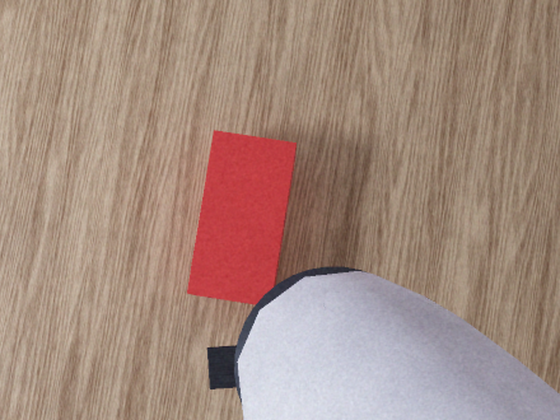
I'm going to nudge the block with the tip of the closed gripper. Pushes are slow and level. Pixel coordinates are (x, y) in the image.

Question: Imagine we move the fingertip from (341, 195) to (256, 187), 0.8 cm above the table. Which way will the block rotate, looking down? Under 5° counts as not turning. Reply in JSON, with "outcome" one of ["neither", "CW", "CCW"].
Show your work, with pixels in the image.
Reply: In the image, it goes mostly left.
The center of mass is at (243, 221).
The push's line passes above the center of mass.
Pushing left, above the center of mass, turns it counterclockwise.
Answer: {"outcome": "CCW"}
